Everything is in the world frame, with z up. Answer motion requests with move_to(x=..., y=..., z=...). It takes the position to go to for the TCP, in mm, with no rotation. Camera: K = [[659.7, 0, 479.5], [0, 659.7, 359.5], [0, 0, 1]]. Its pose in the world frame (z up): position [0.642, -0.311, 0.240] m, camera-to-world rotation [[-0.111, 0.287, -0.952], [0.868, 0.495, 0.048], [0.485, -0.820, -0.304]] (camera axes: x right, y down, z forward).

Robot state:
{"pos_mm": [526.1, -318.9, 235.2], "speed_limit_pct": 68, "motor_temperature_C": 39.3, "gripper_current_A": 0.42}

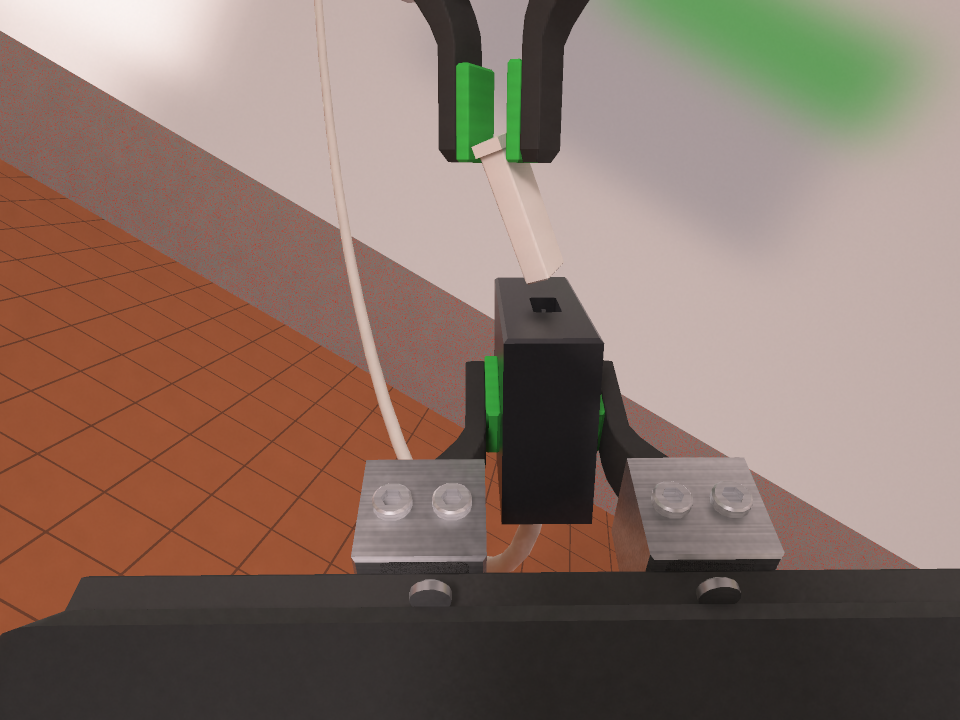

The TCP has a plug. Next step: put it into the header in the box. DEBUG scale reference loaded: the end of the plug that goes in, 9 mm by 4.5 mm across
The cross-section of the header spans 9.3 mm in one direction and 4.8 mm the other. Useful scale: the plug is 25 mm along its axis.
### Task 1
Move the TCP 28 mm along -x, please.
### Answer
move_to(x=498.1, y=-318.9, z=235.2)
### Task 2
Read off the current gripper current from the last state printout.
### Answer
0.42 A
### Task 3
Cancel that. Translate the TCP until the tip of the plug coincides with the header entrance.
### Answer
move_to(x=532.0, y=-316.7, z=231.4)
